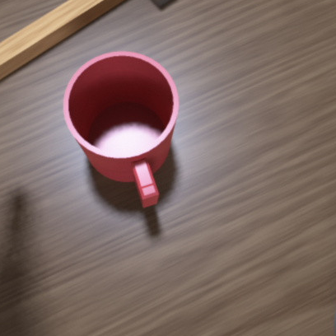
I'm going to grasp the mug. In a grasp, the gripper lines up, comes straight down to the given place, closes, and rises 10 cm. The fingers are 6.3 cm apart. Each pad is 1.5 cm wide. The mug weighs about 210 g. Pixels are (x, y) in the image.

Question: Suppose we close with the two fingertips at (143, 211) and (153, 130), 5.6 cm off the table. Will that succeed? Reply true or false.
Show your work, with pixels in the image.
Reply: Way in: clear.
The fingers overlap it by 2.7 cm from their tips.
Width at the pads: 4.6 cm
Once gripped, the pads press on it about 10° from head-on.
Weight: about 210 g
Center of mass: (127, 133), 4.3 cm horizontally from the middle of where it's gripped
The pads can hold that.
Answer: true
